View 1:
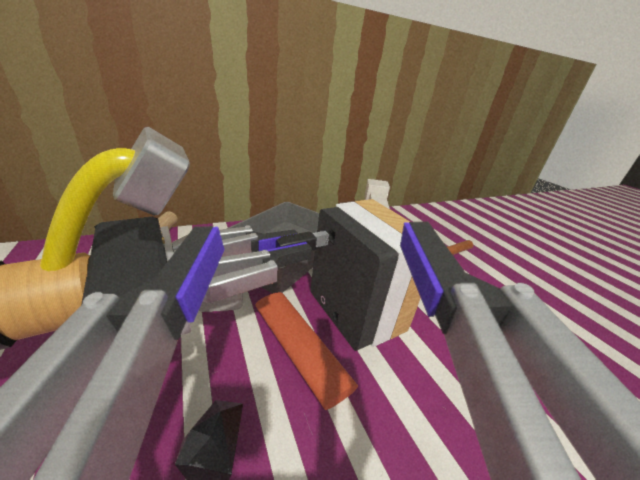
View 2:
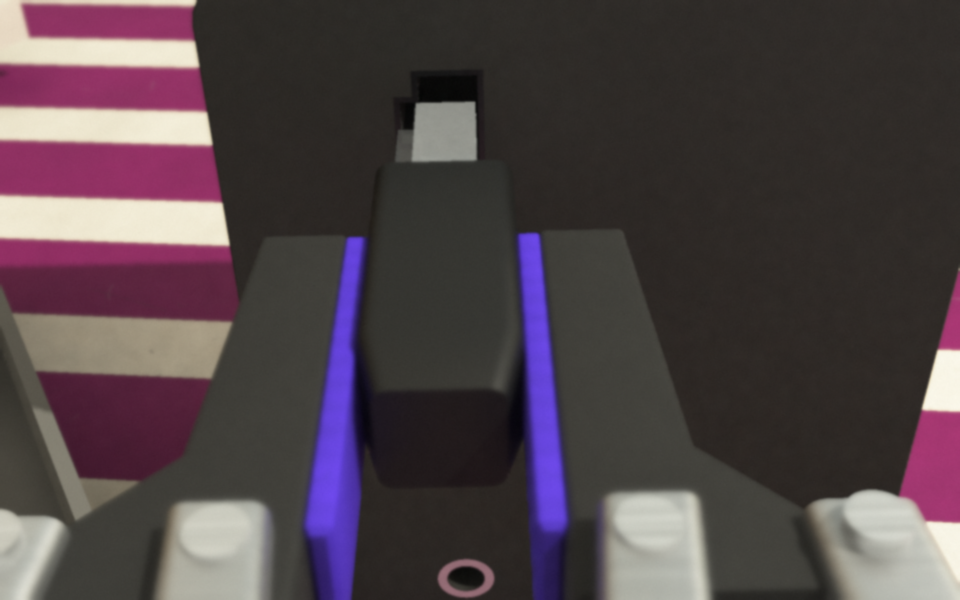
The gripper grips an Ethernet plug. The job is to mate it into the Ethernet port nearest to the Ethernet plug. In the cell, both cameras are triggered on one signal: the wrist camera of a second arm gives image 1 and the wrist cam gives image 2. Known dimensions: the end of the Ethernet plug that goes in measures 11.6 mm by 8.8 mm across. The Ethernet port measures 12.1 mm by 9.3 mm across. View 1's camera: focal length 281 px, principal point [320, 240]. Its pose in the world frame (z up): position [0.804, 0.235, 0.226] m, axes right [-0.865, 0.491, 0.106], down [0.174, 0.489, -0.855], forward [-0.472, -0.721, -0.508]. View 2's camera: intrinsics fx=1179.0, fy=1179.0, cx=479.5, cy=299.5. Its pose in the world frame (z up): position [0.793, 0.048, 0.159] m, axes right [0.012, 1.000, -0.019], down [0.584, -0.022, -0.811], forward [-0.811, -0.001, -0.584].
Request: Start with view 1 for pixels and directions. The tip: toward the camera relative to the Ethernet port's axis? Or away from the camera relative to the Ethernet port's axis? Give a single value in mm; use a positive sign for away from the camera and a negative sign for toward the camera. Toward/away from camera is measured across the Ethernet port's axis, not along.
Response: 0
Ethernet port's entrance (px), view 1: [332, 236]
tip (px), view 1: [326, 237]
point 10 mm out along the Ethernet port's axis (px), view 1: [323, 238]
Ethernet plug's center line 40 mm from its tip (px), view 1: [288, 245]
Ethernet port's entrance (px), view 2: [448, 122]
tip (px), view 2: [447, 147]
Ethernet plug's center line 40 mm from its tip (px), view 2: [442, 366]
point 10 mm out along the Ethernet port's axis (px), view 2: [448, 163]
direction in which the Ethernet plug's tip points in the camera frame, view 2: [-0.01, -0.59, 0.81]
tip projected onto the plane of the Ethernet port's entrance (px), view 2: [447, 122]
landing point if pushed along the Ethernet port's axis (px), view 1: [332, 236]
